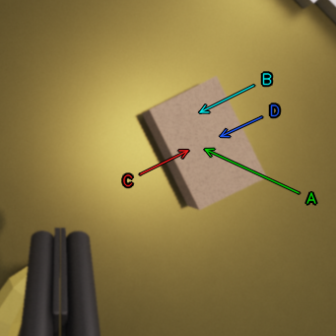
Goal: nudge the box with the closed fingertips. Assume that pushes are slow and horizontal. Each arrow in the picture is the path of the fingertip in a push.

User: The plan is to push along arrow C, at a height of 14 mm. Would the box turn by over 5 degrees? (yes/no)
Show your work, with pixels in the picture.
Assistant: The push goes from [140, 174] to [187, 150].
In the picture, it goes mostly right.
The center of mass is at [201, 144].
The push's line passes through the center of mass.
Pushing right, through the center of mass, slides it with almost no turn.
Answer: no
